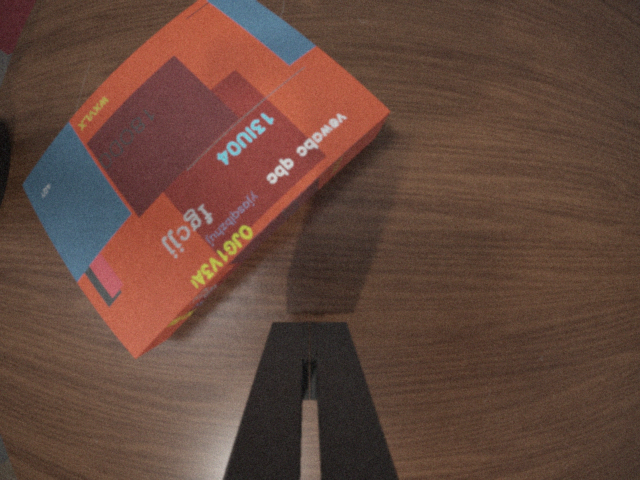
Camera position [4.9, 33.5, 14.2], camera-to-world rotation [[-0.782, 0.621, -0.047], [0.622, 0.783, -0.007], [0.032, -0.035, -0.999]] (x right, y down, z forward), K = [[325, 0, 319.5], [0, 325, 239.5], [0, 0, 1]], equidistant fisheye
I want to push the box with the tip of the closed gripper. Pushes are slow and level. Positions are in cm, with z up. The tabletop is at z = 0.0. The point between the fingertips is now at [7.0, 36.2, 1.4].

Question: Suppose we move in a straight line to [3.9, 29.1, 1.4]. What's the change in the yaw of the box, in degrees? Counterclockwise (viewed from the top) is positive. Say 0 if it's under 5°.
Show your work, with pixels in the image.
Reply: The push goes from [309, 338] to [262, 152].
In the image, it goes mostly up.
The center of mass is at [182, 153].
The push's line passes right of the center of mass.
Pushing up, right of the center of mass, turns it counterclockwise.
Answer: 22
